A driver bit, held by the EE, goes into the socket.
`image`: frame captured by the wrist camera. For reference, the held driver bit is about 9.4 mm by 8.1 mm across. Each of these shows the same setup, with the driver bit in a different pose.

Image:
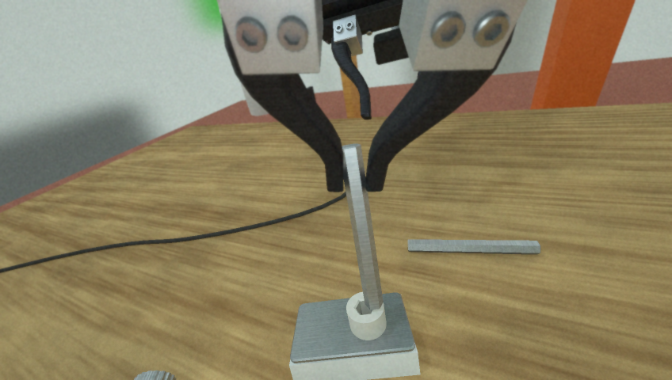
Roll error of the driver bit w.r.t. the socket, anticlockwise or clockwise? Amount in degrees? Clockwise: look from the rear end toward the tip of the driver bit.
0°
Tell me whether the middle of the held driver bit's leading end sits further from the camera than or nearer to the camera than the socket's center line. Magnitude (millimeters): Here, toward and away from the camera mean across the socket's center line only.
0.2 mm nearer
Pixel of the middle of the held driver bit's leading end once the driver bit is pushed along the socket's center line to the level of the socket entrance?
[374, 305]

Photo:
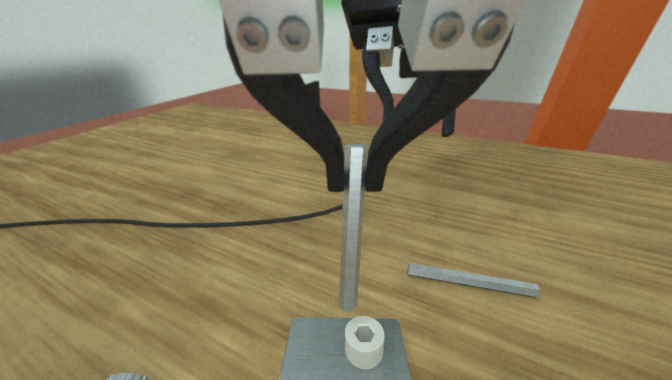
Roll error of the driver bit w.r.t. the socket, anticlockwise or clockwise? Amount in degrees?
1° anticlockwise
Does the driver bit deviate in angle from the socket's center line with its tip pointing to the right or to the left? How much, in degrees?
2° left
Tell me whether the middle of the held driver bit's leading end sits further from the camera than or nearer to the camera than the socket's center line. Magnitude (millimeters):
7.7 mm further
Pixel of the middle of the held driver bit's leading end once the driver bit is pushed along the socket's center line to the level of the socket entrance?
[347, 318]

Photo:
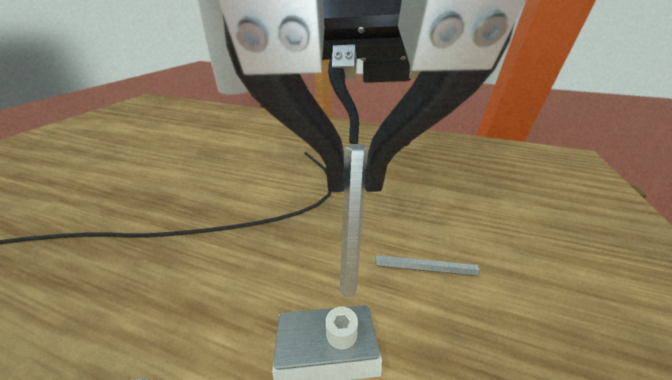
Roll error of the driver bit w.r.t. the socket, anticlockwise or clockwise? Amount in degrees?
2° clockwise
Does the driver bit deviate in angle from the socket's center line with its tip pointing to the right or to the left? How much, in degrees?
2° left
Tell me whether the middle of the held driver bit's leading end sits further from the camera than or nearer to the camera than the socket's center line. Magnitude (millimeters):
0.8 mm nearer
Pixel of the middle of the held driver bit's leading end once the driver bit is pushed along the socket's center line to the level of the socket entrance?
[347, 322]

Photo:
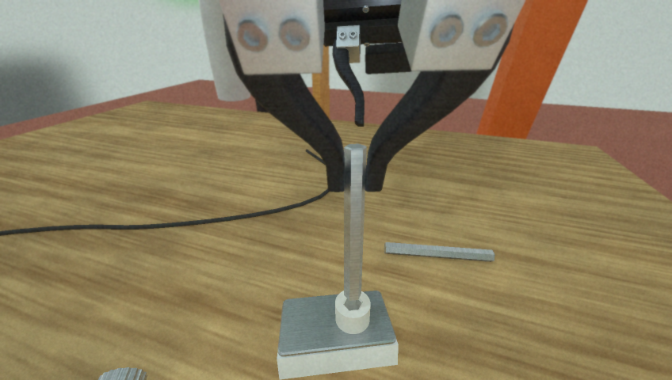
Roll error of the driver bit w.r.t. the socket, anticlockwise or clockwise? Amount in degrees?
0°
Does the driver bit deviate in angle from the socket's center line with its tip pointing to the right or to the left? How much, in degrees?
0°
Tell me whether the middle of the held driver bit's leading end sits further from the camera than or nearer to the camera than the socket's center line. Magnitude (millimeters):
0.0 mm
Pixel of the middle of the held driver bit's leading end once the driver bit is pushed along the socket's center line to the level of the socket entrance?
[352, 302]

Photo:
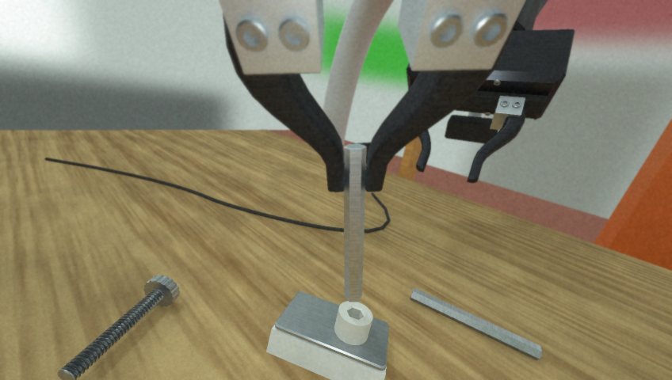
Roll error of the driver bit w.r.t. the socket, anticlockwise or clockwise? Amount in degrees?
16° anticlockwise
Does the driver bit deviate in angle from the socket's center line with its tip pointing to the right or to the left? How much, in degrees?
9° right
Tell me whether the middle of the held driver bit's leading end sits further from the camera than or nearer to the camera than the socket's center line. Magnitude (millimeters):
3.7 mm nearer
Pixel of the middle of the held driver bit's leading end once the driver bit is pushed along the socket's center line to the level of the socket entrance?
[348, 314]

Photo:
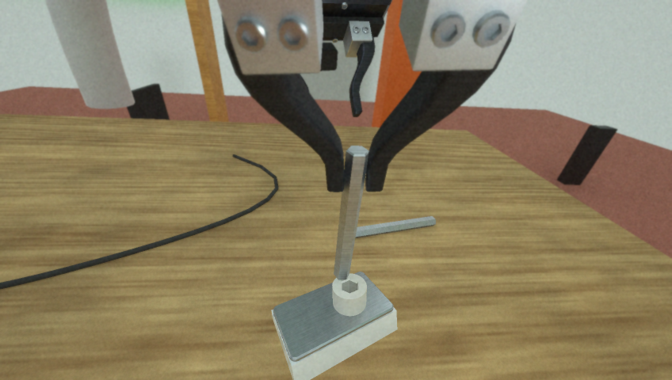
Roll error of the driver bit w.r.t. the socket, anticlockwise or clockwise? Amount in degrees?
23° clockwise
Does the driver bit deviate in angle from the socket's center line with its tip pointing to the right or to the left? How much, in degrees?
5° left
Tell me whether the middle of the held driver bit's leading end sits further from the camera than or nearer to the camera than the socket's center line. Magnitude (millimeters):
7.6 mm further
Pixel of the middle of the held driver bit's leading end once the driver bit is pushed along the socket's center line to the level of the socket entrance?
[341, 275]

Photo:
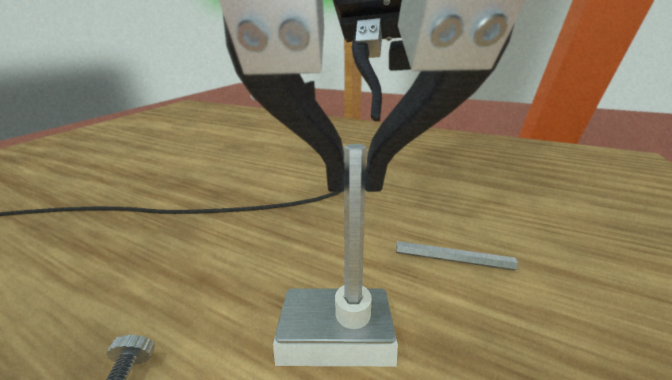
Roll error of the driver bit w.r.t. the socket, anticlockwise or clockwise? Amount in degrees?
0°
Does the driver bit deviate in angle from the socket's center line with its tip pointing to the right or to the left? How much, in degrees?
0°
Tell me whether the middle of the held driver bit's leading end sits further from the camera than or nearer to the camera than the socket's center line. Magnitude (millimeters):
0.0 mm
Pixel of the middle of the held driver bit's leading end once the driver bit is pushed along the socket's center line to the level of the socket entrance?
[353, 296]

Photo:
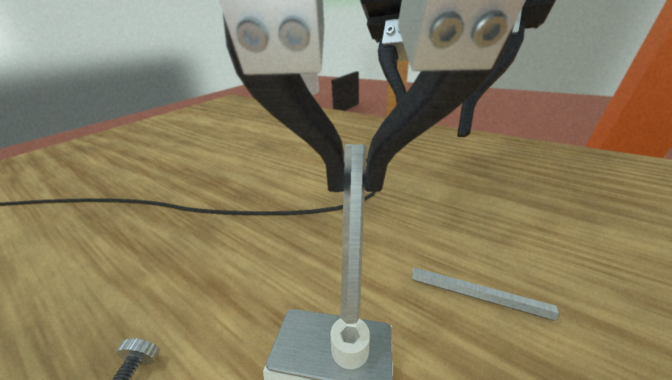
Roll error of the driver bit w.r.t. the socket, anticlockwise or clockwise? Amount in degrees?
17° anticlockwise
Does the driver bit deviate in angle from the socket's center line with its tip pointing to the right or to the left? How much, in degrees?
2° left
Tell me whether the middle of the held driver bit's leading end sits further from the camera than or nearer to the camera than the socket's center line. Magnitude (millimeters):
0.0 mm
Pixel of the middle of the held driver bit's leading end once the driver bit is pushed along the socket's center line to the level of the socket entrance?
[350, 333]
